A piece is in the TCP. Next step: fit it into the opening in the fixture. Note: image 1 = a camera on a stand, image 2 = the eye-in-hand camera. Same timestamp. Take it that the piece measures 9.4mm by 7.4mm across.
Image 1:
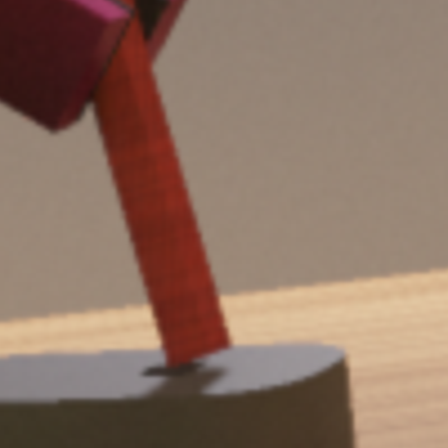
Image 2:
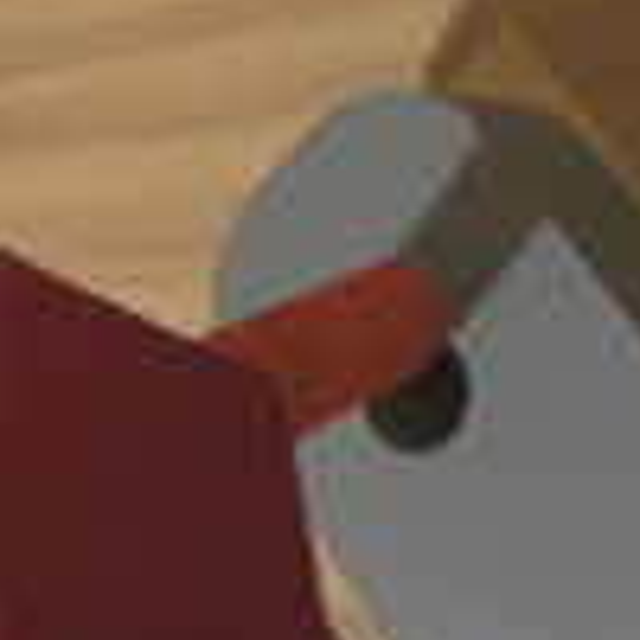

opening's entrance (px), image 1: (177, 369)
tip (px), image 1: (203, 355)
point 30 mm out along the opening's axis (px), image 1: (151, 134)
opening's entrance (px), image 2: (413, 389)
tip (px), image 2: (382, 318)
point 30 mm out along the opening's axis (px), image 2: (108, 432)
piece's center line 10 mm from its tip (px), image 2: (306, 355)
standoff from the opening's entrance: 0.002 m
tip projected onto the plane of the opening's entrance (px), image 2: (399, 316)
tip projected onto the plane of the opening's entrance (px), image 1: (205, 372)

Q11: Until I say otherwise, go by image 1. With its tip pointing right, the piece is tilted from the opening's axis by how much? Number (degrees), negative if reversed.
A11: 10

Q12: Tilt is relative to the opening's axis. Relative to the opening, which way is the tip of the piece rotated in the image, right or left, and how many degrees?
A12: Right, 10 degrees

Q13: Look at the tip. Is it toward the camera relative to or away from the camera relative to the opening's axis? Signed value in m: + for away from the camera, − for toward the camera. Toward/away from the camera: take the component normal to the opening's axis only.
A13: -0.004

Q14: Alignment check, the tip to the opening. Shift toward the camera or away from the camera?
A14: away

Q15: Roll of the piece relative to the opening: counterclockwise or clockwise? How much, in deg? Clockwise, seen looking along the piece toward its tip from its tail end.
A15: counterclockwise, 3 degrees

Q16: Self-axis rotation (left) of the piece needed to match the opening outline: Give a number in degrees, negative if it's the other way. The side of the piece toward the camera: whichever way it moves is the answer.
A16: 3

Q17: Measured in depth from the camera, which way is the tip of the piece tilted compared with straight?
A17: Toward the camera

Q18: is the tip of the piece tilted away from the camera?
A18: no

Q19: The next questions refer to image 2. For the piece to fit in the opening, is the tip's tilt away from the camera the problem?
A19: Yes

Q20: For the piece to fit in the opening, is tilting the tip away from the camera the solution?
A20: No
